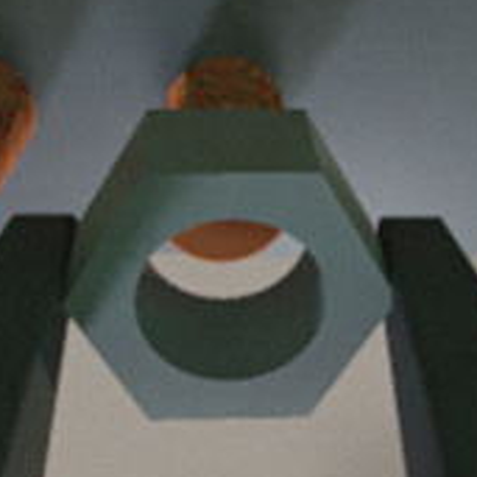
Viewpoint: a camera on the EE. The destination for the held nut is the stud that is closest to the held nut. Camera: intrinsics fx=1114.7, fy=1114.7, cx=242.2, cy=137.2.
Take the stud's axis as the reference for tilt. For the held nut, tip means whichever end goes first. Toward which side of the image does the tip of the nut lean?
Left

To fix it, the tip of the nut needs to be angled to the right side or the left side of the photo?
It needs to be angled to the right side.

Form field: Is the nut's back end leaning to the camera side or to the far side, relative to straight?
The back end leans 8.5° to the far side.

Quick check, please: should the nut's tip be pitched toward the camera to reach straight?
No

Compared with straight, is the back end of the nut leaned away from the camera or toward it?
Away from the camera

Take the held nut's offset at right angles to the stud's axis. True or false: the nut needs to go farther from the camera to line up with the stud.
False

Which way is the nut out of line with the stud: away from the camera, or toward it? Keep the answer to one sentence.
It is out of line away from the camera.

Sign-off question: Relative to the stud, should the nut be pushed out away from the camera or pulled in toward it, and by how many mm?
In toward the camera, 1.0 mm
